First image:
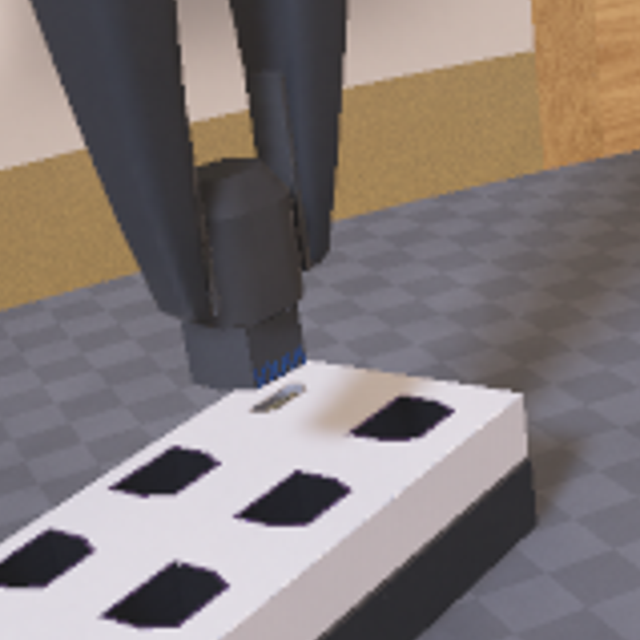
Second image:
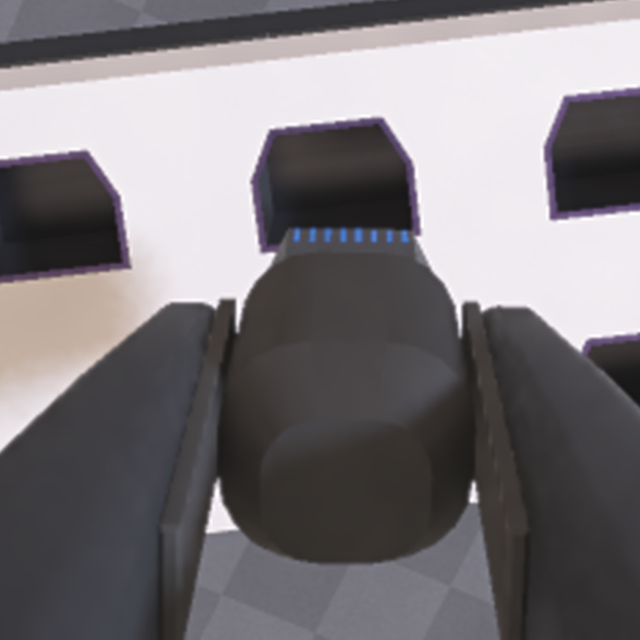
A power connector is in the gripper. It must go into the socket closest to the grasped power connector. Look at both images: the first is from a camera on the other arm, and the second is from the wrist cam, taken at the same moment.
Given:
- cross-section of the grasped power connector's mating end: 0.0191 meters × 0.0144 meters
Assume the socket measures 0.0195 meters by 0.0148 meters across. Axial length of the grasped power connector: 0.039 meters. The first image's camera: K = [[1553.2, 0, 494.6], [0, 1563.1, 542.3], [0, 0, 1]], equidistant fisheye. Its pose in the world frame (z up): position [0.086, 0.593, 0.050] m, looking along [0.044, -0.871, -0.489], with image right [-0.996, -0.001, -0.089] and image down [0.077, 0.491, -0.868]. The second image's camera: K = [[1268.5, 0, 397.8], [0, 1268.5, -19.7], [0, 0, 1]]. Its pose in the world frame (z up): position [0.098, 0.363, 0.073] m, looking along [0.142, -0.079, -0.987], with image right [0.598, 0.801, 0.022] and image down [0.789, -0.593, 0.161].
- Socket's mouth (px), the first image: (297, 500)
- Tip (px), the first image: (255, 371)
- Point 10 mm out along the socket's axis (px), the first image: (289, 454)
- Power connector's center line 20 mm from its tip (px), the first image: (238, 270)
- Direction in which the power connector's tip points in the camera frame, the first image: [0.09, 0.86, 0.49]
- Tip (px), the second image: (349, 291)
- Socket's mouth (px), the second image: (333, 184)
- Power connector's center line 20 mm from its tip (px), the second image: (348, 377)
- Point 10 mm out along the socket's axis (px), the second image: (331, 210)
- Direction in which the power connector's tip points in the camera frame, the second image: [-0.03, -0.16, 0.99]
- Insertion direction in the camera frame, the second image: [-0.02, -0.16, 0.99]
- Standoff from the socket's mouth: 27.7 mm
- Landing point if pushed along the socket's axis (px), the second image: (353, 206)
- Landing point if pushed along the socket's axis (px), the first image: (277, 502)
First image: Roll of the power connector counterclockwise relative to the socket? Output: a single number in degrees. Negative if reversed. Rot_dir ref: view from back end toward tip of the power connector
-8
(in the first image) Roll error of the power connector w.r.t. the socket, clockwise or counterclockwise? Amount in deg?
8 degrees clockwise
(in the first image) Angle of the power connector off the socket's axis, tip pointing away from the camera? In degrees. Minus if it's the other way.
0
